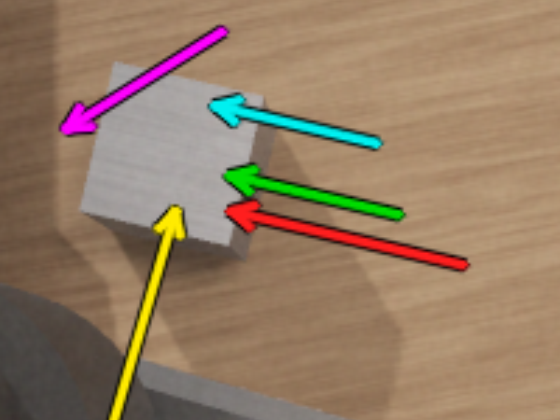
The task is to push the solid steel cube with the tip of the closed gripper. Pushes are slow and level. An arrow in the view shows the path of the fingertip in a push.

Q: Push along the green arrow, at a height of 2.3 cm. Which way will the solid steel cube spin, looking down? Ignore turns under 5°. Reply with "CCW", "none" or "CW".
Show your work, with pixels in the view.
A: The push goes from (399, 214) to (230, 175).
In the view, it goes mostly left.
The center of mass is at (183, 166). Projected to the push's height, it's at (178, 161).
The push's line passes through the center of mass.
Pushing left, through the center of mass, slides it with almost no turn.
Answer: none
